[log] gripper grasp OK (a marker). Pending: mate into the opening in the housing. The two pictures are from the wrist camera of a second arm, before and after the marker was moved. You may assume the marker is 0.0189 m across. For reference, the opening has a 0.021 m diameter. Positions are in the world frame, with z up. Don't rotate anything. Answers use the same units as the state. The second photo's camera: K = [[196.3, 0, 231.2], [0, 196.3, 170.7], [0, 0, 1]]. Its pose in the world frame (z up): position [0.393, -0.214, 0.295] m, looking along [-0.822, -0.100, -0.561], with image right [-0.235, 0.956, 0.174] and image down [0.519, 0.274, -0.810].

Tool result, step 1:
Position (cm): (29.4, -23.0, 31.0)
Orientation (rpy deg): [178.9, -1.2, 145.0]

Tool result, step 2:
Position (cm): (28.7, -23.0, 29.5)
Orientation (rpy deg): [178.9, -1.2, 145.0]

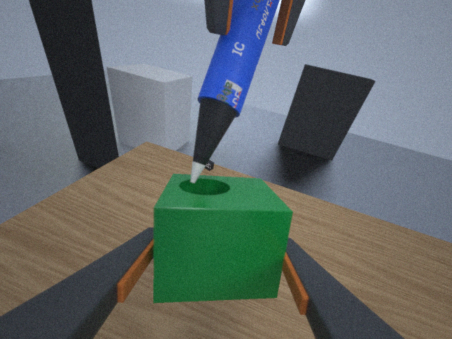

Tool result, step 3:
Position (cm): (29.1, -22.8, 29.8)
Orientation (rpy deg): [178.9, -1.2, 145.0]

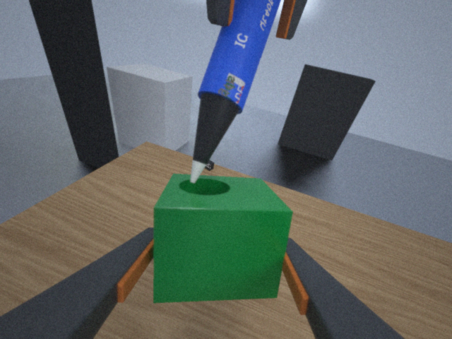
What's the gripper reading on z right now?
29.8 cm
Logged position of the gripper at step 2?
(28.7, -23.0, 29.5)
